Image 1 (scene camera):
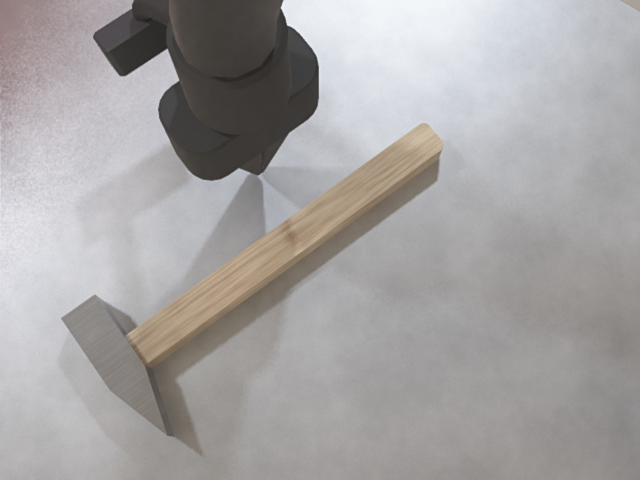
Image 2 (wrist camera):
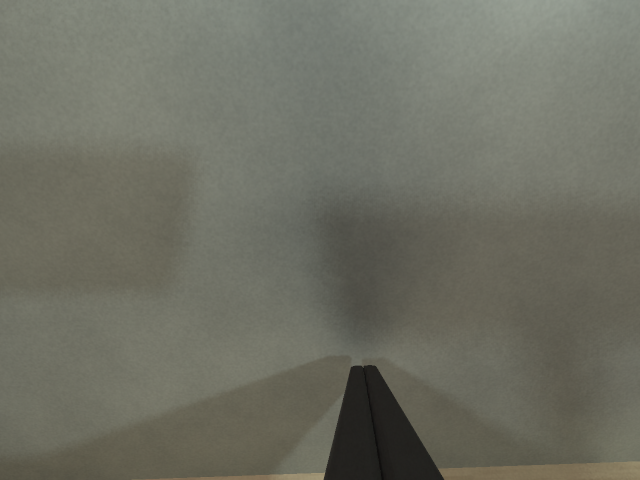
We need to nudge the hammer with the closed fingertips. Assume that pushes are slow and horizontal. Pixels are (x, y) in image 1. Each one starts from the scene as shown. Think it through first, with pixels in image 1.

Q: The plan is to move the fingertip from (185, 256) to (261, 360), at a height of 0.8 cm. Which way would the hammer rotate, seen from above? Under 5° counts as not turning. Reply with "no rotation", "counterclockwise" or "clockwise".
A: Center of mass: (142, 342)
Looking along the push, its line passes 5.6 cm left of the center of mass.
Pushing on the left turns it clockwise.
Answer: clockwise

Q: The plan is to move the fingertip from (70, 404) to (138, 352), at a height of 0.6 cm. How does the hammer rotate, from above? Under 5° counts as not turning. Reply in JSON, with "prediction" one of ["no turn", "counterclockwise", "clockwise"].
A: Center of mass: (142, 342)
Looking along the push, its line passes 0.2 cm right of the center of mass.
That leaves almost no lever to turn it.
Answer: {"prediction": "no turn"}

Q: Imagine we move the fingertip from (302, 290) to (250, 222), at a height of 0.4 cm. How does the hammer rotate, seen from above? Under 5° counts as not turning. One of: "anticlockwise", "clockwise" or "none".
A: Center of mass: (142, 342)
Looking along the push, its line passes 10.6 cm right of the center of mass.
Pushing on the right turns it counterclockwise.
Answer: anticlockwise
